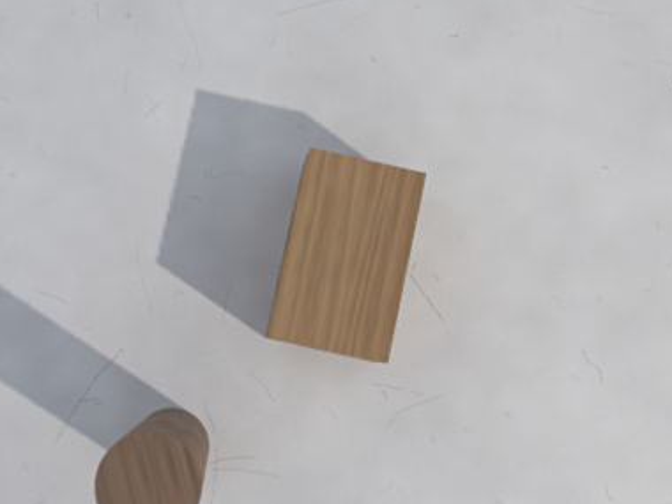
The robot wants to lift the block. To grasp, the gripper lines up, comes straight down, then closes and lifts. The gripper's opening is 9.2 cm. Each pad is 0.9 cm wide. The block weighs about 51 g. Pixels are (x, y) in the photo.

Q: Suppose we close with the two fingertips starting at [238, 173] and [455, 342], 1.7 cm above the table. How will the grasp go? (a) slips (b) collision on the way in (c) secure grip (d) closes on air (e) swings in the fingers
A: c
